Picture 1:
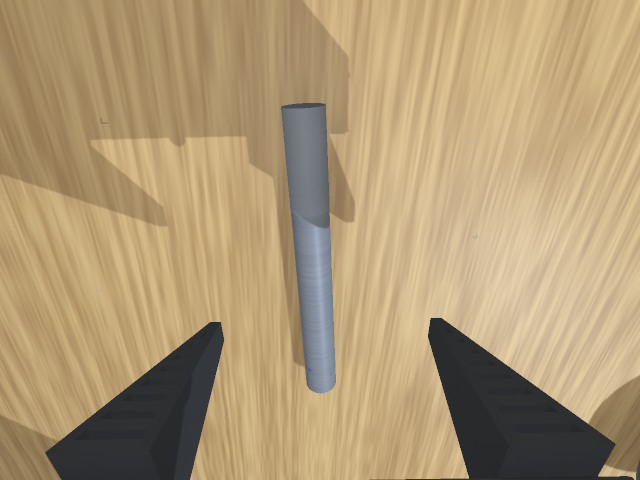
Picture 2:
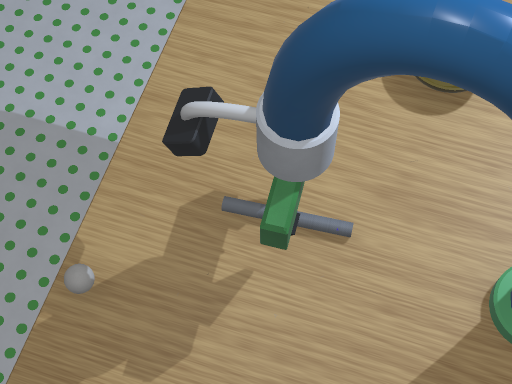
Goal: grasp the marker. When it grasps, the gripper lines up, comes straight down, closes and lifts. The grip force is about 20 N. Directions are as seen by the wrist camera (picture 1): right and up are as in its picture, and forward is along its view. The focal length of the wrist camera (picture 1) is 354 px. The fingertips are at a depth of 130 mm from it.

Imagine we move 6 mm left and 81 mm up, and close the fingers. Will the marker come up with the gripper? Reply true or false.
true

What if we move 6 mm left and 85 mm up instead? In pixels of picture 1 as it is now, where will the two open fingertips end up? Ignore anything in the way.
(206, 101) and (412, 96)

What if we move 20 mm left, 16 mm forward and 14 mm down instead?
(185, 354) and (368, 351)

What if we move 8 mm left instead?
(201, 331) and (408, 327)

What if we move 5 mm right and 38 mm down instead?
(235, 433) and (442, 430)

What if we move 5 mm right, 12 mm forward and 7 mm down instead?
(243, 340) and (433, 337)

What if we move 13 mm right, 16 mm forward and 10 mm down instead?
(264, 345) and (448, 342)

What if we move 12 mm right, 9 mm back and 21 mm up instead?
(249, 276) and (471, 272)
